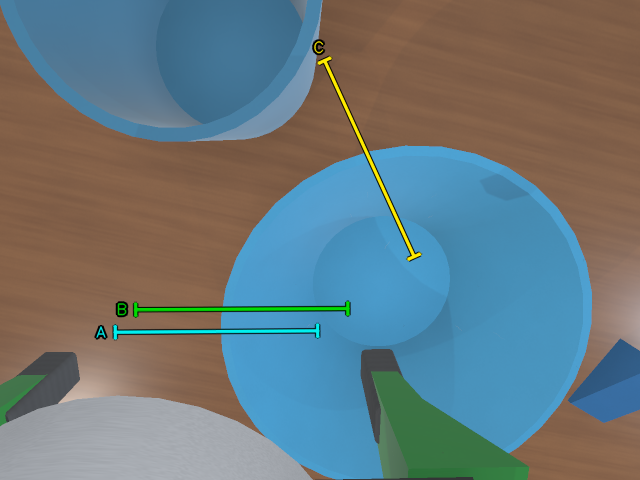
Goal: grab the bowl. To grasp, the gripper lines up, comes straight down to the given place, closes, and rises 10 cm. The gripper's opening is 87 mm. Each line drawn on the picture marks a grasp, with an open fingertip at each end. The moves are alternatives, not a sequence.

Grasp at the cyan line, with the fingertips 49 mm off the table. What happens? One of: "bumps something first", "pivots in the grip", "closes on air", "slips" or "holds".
pivots in the grip

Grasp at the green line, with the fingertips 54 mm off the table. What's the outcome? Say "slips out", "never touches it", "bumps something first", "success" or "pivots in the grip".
pivots in the grip
